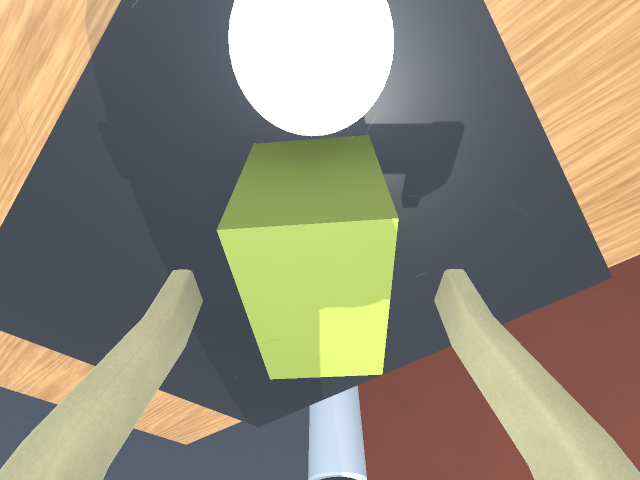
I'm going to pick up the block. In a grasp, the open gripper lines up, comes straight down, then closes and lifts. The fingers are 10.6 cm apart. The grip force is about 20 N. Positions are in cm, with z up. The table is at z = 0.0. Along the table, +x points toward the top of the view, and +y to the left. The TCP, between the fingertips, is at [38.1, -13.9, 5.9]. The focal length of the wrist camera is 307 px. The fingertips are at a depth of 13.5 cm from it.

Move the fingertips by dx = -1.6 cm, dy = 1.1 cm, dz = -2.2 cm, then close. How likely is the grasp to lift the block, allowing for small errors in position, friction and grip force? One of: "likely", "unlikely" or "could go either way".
likely

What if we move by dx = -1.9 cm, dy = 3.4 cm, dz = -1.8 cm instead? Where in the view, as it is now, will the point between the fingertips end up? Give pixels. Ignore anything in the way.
[254, 286]

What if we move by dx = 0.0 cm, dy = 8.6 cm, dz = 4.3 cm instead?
[56, 384]
